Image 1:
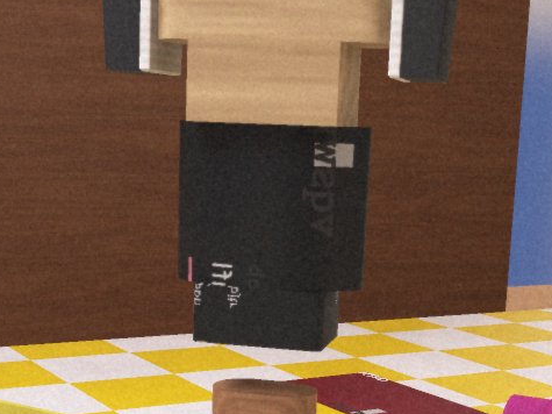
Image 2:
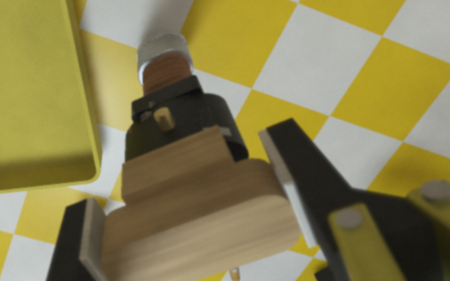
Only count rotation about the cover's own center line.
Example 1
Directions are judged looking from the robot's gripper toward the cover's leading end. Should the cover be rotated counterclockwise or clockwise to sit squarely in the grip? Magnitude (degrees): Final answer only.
0 degrees
